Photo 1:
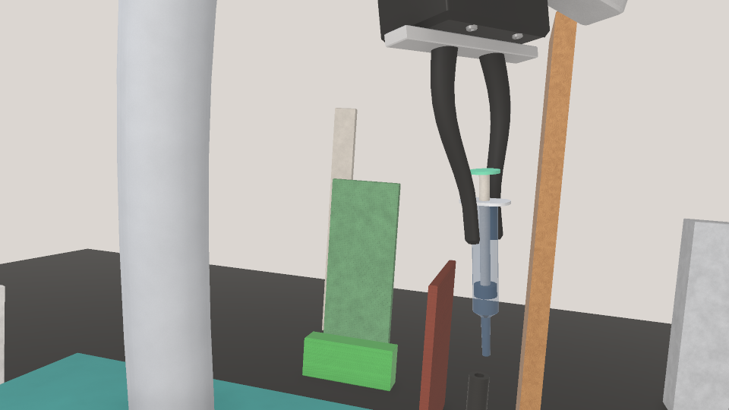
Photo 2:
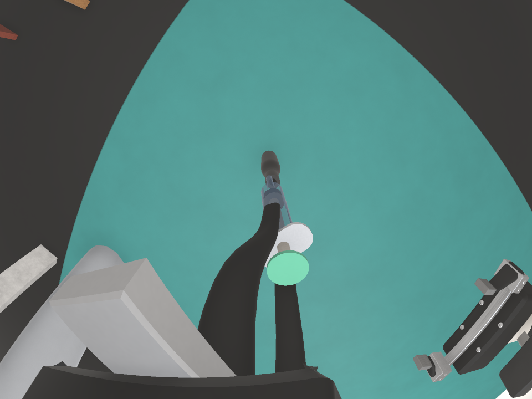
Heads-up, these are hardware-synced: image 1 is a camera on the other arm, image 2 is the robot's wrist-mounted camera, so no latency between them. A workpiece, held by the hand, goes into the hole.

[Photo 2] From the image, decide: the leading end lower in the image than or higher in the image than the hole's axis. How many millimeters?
4.8 mm higher

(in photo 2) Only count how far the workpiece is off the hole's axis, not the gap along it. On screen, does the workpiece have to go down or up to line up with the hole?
Down

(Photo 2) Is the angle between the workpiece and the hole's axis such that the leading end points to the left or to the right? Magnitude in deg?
3° left

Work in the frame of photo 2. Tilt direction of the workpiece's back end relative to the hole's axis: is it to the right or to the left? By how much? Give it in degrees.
3° right

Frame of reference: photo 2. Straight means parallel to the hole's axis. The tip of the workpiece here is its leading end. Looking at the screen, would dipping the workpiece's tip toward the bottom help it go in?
Yes

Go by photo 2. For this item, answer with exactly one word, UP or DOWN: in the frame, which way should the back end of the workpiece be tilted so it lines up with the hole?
UP

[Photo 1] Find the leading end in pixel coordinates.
(486, 354)

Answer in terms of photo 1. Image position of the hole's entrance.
(479, 375)

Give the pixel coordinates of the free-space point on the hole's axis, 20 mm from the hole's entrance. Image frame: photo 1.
(482, 337)

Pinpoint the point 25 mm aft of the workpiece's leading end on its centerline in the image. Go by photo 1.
(485, 309)

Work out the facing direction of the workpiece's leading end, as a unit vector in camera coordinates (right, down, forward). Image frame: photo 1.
[0.05, 0.98, 0.17]

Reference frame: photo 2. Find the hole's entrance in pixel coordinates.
(272, 181)

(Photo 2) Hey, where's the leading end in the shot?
(269, 178)

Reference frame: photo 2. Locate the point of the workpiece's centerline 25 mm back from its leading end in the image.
(272, 192)

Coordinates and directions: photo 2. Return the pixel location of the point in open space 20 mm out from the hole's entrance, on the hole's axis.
(273, 188)

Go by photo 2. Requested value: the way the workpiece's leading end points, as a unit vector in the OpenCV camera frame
[-0.06, -0.41, 0.91]

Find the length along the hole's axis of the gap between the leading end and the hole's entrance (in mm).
9.6

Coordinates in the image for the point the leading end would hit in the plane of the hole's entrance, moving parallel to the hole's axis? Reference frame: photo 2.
(268, 175)

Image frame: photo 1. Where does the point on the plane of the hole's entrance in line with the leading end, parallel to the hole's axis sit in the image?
(484, 372)

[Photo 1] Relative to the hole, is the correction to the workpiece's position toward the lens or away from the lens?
Toward the lens

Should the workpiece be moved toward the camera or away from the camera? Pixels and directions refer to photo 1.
toward the camera
